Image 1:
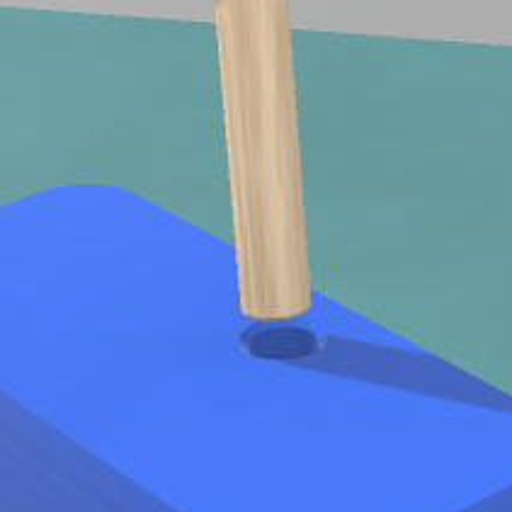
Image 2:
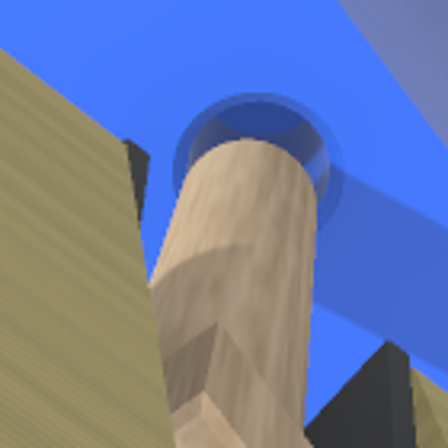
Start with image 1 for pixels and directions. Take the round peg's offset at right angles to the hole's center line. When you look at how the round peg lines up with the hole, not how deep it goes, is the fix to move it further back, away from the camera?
Yes
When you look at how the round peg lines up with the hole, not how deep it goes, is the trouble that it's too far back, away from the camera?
No
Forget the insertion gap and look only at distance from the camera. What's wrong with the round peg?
Too close to the camera.
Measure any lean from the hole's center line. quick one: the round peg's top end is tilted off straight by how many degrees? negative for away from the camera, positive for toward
-11°
